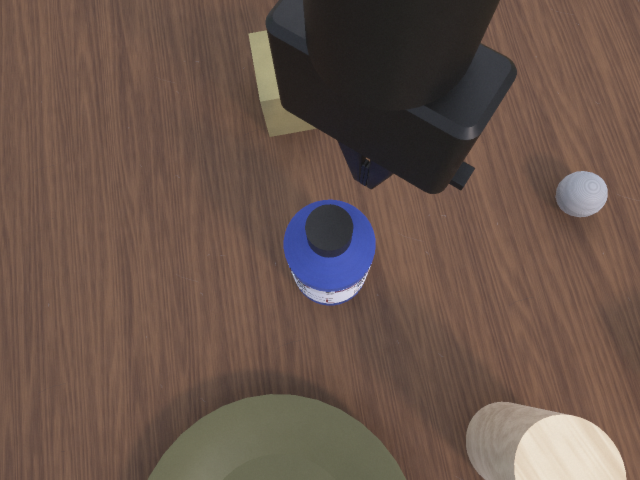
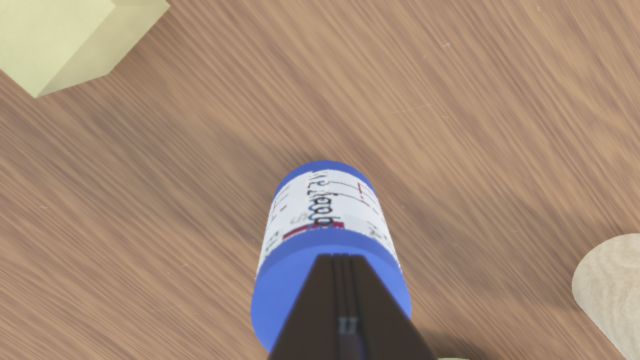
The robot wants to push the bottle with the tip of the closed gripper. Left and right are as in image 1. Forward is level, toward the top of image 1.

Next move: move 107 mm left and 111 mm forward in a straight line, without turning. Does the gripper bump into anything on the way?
No.
